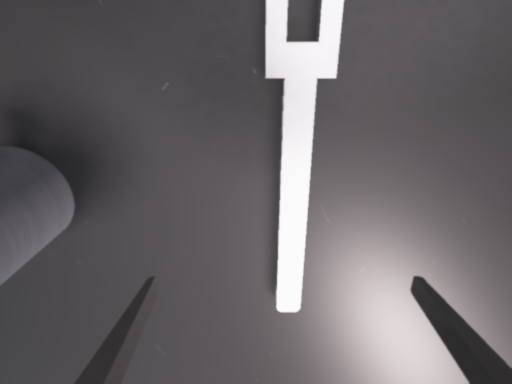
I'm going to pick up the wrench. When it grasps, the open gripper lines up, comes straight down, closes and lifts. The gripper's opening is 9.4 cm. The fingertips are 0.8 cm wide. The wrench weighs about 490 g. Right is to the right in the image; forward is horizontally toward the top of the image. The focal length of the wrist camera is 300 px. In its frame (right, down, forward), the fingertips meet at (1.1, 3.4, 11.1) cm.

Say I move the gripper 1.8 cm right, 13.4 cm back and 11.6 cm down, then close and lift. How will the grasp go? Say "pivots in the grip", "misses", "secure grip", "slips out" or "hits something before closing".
misses

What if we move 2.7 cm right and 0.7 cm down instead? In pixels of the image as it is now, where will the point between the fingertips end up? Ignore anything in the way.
(352, 271)

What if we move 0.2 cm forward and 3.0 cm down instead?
(279, 235)

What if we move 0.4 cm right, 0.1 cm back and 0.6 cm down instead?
(293, 274)
